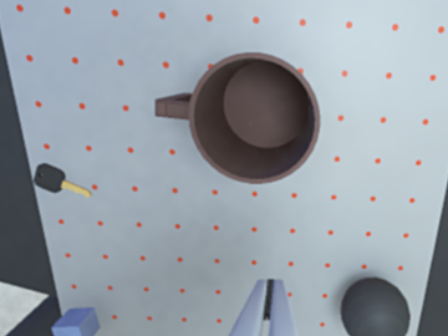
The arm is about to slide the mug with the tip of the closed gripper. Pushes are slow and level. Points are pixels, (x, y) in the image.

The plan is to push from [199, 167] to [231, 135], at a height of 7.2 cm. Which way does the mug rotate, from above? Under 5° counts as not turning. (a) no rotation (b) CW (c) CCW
a
